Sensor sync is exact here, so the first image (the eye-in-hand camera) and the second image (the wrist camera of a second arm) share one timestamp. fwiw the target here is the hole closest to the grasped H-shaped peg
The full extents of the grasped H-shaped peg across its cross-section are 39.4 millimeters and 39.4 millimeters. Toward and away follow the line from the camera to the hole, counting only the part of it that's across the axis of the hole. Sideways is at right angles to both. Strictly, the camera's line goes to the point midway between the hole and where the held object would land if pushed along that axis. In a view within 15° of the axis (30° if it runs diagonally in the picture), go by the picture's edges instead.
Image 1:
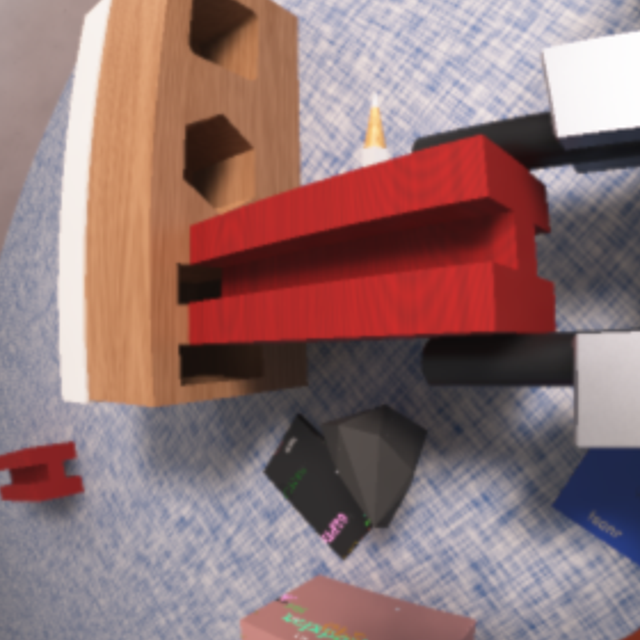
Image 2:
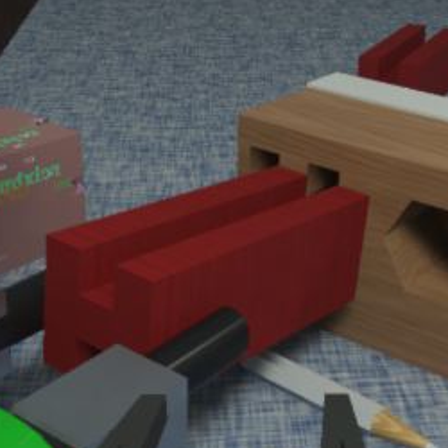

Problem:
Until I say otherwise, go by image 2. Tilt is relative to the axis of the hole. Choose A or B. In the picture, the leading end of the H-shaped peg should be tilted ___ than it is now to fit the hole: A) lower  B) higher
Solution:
B
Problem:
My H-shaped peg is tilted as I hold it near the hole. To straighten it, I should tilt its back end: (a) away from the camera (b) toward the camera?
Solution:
a
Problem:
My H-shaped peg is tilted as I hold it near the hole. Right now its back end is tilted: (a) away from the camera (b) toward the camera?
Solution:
b
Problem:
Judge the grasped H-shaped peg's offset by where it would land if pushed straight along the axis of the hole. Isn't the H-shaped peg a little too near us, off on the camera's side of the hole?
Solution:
Yes
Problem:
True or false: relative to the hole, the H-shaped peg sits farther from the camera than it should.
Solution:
False
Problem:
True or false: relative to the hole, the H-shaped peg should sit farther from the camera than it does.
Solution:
True
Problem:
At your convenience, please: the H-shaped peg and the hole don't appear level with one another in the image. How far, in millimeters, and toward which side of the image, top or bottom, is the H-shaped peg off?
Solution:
Toward the bottom, 12 mm
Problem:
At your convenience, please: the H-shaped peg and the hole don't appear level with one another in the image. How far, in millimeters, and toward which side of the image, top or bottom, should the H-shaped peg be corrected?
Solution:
Toward the top, 12 mm
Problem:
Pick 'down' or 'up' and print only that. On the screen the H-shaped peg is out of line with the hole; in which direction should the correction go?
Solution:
up
